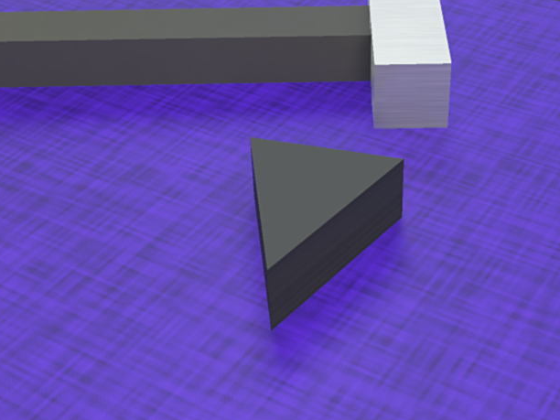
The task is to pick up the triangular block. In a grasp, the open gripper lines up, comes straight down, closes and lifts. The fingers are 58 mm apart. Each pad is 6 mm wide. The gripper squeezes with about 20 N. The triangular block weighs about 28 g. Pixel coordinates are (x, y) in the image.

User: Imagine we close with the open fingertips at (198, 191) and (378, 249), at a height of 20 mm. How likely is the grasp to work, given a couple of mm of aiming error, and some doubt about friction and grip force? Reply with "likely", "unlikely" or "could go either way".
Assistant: could go either way
